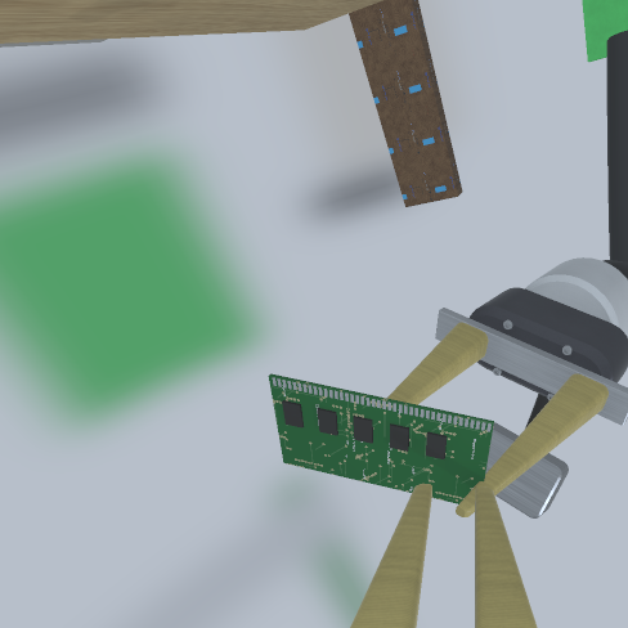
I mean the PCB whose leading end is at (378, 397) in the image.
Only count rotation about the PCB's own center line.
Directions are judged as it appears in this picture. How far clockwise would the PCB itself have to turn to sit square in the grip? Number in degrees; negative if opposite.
19
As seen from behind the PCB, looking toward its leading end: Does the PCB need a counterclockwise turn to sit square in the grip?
yes
